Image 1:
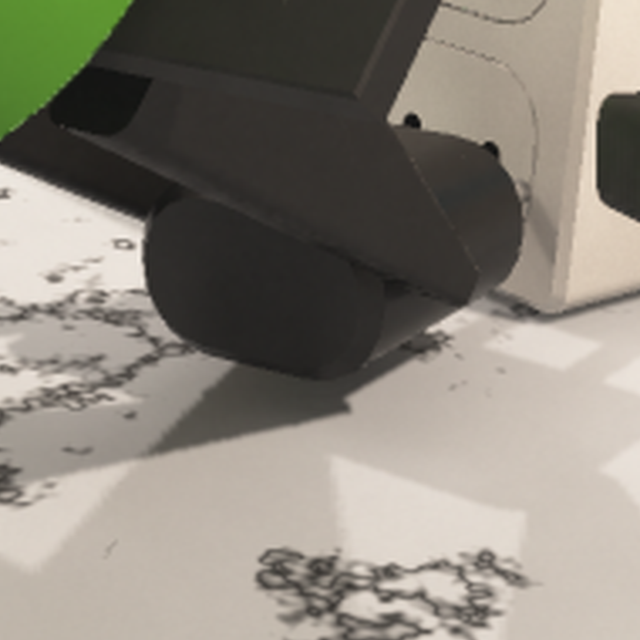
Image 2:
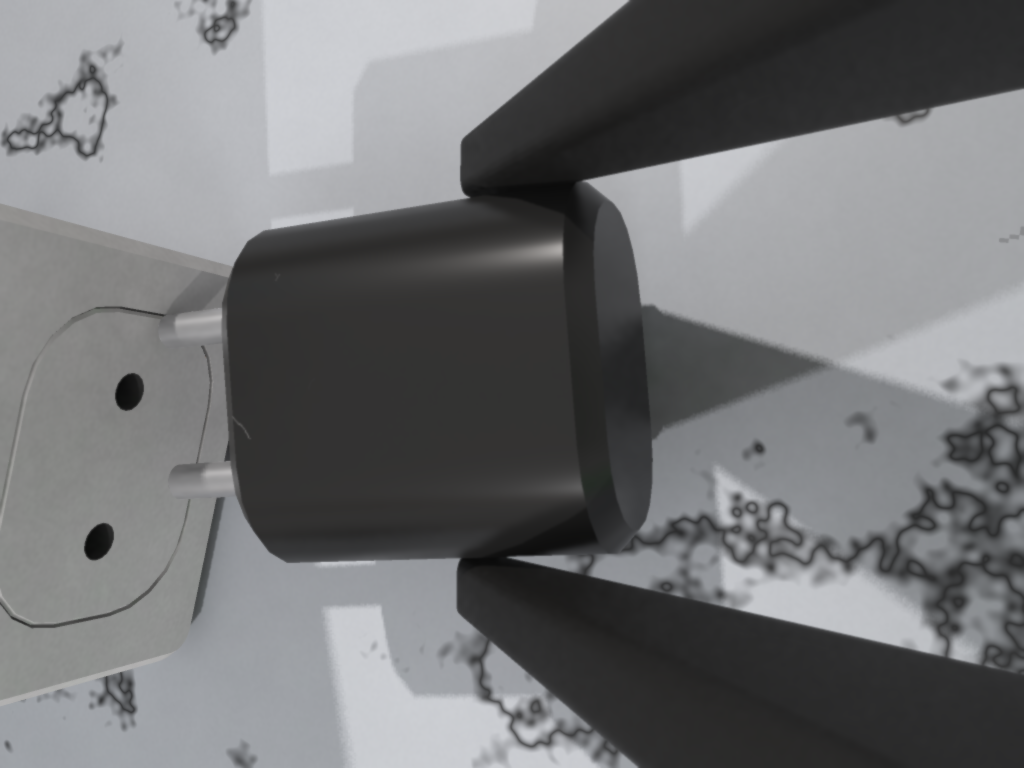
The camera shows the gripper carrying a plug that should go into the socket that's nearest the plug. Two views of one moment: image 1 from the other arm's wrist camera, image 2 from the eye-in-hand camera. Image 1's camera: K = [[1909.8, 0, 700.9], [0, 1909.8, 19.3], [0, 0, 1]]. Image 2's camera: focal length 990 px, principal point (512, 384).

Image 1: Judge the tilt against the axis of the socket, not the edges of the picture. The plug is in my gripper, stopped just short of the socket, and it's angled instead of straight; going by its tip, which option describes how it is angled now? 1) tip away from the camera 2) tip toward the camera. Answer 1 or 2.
1
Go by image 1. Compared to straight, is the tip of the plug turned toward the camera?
No
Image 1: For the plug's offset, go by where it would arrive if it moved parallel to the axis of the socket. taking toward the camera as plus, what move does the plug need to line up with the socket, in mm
-6.3 mm
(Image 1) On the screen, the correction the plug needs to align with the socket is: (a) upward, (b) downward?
(a) upward
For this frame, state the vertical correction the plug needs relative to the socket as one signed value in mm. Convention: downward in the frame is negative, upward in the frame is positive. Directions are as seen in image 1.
+7.0 mm
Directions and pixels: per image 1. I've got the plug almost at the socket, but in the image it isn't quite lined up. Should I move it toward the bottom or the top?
top
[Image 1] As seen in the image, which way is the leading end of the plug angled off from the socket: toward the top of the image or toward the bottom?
top
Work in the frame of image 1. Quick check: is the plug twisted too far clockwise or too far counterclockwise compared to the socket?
counterclockwise
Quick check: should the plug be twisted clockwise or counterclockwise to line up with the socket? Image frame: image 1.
clockwise
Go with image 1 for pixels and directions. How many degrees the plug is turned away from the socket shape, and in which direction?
3° counterclockwise
